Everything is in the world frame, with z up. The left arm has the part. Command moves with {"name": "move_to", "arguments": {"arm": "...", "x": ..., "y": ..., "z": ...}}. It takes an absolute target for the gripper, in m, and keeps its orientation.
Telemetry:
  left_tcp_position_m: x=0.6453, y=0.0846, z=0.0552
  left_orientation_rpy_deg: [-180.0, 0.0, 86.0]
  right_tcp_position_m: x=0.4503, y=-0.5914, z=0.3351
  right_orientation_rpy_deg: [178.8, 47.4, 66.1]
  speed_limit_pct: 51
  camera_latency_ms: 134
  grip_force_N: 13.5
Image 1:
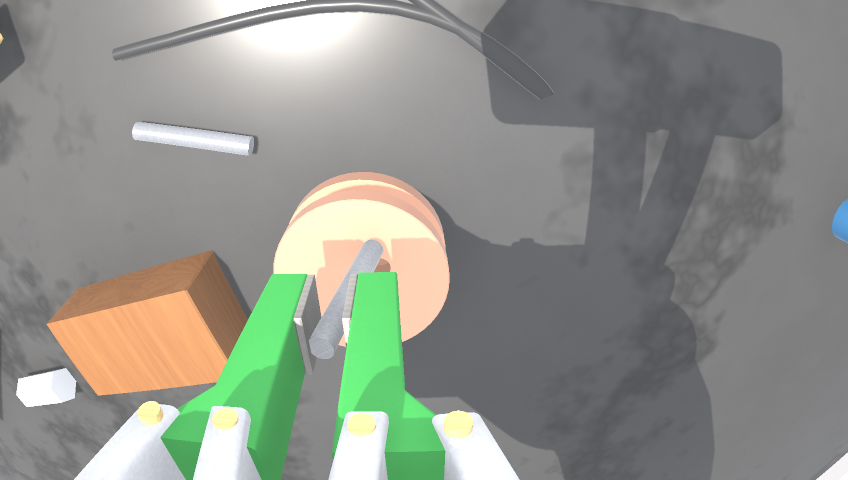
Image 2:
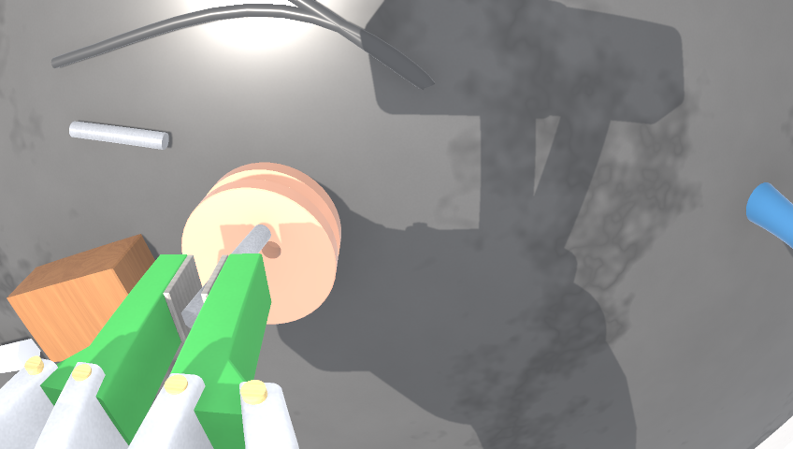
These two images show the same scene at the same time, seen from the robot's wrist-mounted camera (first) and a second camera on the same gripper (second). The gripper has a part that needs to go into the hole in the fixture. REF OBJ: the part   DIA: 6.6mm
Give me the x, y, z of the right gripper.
x=0.4503, y=-0.5914, z=0.3351
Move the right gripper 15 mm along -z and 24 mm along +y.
{"name": "move_to", "arguments": {"arm": "right", "x": 0.4503, "y": -0.5674, "z": 0.3201}}
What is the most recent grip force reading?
13.5 N
